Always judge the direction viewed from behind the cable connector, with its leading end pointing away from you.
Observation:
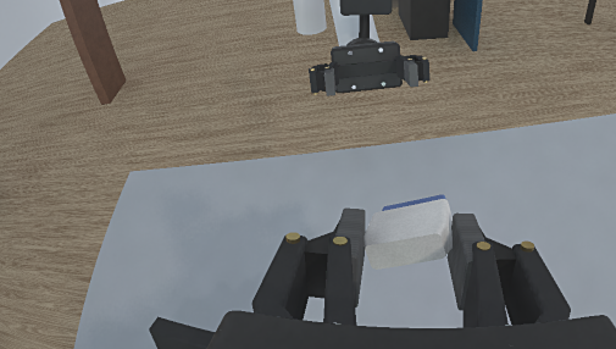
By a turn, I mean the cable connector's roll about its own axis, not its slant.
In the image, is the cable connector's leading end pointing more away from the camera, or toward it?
away
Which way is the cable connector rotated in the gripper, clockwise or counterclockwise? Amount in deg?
counterclockwise, 19°
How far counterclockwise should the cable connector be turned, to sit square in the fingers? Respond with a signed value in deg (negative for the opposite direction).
-19
